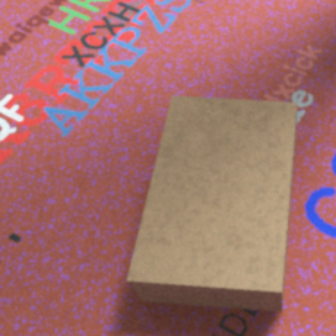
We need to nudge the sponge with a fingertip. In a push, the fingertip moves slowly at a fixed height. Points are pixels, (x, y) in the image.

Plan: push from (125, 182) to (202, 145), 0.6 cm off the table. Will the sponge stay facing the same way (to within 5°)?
No
